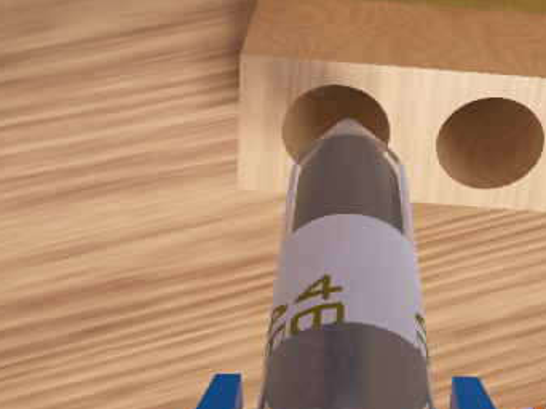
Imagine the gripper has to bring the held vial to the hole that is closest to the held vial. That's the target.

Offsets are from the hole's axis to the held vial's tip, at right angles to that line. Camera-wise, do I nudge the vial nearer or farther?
farther
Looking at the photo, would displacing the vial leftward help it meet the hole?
Yes
